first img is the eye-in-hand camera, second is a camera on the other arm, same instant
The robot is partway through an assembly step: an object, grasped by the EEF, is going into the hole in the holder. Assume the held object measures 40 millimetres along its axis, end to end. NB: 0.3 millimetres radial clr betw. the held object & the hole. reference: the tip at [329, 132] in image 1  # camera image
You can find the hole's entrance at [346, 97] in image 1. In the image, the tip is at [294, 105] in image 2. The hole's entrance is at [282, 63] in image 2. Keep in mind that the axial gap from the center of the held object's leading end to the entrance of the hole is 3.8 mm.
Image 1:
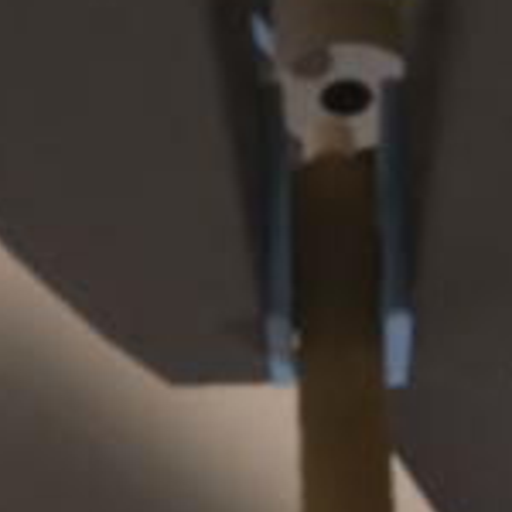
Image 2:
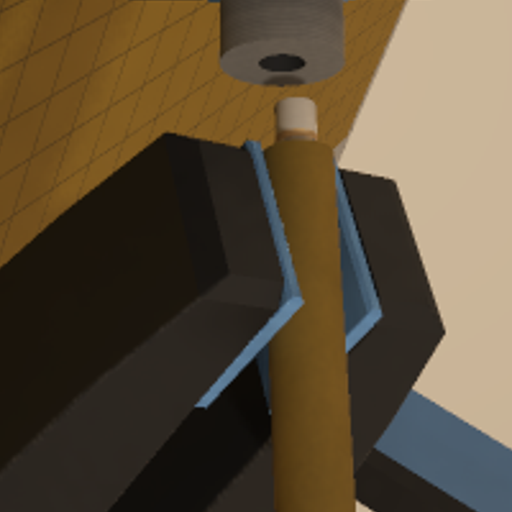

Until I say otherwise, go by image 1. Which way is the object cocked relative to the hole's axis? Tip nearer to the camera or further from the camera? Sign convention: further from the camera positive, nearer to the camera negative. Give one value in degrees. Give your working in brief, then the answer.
Tip at [329, 132]
30 mm back along its center line: [345, 463]
If it were straight, that would be at [339, 445]
The difference has a component of 19.3 px further from the camera
At about 8.36 px/mm, that's 19.3 / 8.36 = 2.3 mm
Its back end leans asin(2.3 / 30) = 4° that way, so its tip points nearer to the camera
Answer: -4
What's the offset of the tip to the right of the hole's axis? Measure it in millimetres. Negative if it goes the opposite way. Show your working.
Tip at [329, 132], hole at [346, 97]
Gap along the axis ≈ 3.8 mm
Pushed straight in, it lands at [328, 97]
Its miss has a component of 18.0 px to the left
Scale that way ≈ 12.71 px/mm
Offset = 18.0 / 12.71 = 1.4 mm
Answer: -1.4
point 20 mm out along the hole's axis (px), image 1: [353, 292]
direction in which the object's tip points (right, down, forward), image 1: [-0.05, -0.85, 0.52]
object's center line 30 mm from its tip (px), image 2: [311, 432]
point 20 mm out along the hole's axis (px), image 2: [284, 275]
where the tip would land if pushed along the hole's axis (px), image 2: [294, 66]
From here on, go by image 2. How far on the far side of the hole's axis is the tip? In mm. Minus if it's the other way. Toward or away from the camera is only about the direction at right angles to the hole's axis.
0.9
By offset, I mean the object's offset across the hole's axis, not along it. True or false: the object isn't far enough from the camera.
False
